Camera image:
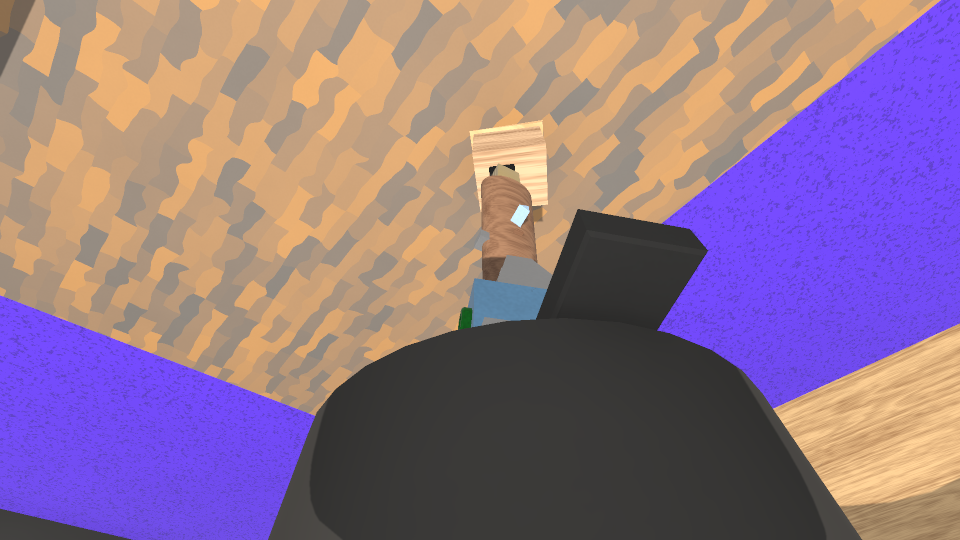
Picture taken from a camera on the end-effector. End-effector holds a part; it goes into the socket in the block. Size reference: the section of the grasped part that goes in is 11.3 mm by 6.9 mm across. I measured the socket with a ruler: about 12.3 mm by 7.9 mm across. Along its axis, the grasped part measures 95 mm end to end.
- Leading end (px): [505, 174]
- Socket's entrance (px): [502, 173]
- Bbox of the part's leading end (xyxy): [492, 163, 518, 184]
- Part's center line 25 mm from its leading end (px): [506, 196]
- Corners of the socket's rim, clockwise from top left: [488, 166], [514, 163], [515, 179], [490, 182]
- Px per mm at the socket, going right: 2.1
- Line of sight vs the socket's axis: 23°
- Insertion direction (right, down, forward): [0.01, -0.59, 0.81]
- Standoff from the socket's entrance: 1 mm
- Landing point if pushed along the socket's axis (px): [505, 173]
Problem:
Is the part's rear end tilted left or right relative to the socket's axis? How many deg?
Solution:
1° left
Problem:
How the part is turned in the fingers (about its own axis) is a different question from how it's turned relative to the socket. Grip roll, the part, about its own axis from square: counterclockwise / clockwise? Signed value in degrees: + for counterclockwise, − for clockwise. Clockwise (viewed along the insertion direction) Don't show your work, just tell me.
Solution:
-14
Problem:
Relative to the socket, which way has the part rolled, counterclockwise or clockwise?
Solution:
Clockwise
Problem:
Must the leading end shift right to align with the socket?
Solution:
No
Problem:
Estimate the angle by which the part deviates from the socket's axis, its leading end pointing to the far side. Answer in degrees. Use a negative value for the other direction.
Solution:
1
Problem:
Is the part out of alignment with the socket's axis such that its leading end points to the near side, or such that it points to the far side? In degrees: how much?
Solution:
1° to the far side
